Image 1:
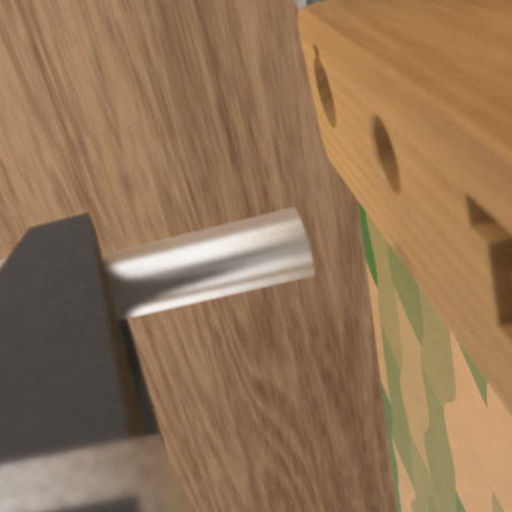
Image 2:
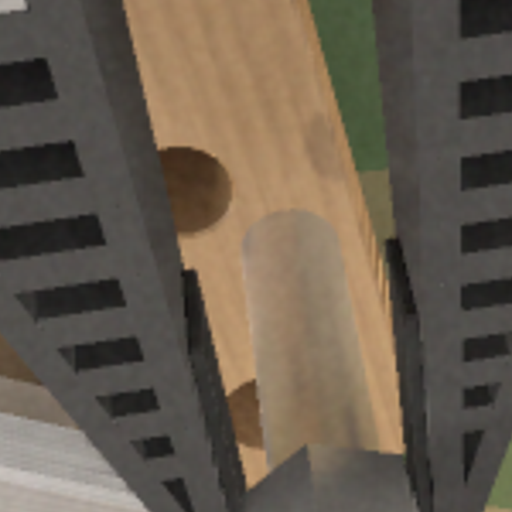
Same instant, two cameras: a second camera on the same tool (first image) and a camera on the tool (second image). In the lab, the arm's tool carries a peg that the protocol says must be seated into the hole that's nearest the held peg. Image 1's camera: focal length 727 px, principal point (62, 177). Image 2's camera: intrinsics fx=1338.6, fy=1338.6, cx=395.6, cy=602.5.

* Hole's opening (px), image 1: (384, 155)
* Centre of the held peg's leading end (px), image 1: (303, 241)
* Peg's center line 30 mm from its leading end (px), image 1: (128, 282)
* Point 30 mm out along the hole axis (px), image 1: (193, 202)
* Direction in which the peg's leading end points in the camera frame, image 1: [0.95, -0.26, -0.18]
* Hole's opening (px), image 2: (180, 194)
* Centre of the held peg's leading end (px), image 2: (290, 251)
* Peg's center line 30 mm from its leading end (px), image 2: (320, 432)
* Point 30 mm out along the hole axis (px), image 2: (196, 362)
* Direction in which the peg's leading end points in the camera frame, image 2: [-0.15, -0.78, 0.61]
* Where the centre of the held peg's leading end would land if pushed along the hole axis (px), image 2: (277, 176)
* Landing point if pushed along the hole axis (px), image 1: (394, 220)

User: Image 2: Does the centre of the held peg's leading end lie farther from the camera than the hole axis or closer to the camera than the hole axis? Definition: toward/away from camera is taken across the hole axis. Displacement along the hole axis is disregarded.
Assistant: Closer

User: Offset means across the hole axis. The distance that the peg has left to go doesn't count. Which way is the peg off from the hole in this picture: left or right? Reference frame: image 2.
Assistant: right

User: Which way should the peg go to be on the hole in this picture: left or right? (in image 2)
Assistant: left

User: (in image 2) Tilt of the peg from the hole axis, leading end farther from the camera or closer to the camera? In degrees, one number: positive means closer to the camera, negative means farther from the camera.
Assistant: -1

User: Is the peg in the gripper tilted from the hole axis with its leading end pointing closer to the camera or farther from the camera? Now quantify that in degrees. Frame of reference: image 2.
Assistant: Farther, 1°

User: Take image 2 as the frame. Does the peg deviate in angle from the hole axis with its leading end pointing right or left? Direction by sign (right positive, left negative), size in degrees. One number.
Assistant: 0

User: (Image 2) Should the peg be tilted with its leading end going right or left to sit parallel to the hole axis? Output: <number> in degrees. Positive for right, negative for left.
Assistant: 0
